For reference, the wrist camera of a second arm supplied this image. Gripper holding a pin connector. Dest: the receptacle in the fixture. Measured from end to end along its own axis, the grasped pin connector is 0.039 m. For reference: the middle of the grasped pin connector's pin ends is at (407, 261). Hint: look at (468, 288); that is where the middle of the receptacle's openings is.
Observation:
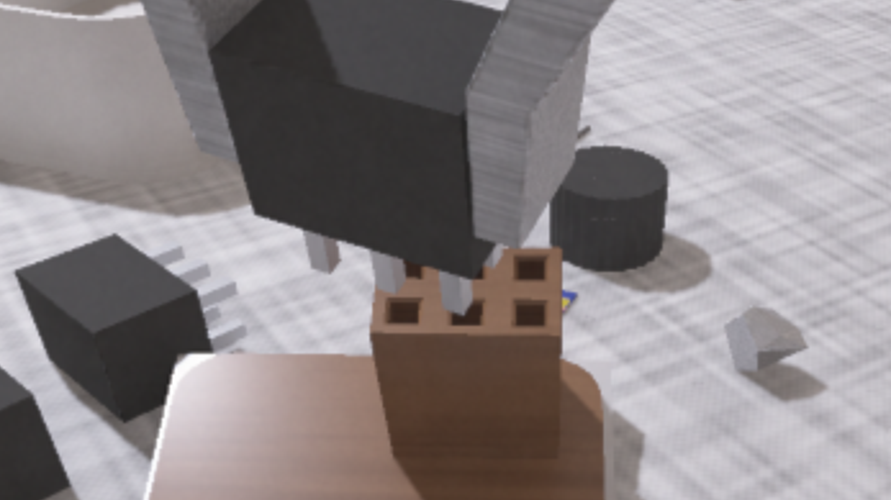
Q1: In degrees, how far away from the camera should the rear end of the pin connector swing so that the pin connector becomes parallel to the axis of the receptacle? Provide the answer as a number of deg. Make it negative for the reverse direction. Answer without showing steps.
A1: -2

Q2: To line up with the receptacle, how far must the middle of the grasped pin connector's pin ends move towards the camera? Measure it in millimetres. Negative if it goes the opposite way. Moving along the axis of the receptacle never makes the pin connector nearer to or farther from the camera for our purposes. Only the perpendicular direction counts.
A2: -15.0

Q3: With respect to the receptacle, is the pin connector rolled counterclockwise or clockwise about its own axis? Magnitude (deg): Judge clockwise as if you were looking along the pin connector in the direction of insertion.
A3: Clockwise, 22°

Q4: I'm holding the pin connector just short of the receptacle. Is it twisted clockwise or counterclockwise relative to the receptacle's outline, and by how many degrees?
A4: Clockwise, 22 degrees.

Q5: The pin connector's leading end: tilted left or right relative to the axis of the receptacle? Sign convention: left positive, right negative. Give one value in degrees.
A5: 0

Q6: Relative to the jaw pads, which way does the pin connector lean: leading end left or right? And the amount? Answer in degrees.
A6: Right, 1°

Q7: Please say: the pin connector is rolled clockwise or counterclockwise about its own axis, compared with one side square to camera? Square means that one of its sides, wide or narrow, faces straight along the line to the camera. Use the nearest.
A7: Clockwise
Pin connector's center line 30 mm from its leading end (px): (384, 94)
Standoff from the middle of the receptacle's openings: 21.7 mm
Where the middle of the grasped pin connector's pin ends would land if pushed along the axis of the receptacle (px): (420, 351)
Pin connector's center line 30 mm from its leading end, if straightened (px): (385, 100)
